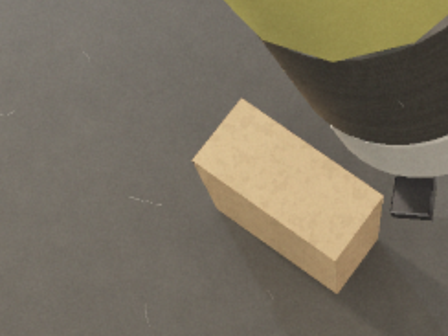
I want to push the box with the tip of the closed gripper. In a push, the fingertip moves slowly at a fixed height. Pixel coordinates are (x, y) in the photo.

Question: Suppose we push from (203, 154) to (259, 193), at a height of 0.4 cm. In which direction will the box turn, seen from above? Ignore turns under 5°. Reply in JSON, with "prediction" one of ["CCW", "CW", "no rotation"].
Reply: {"prediction": "no rotation"}
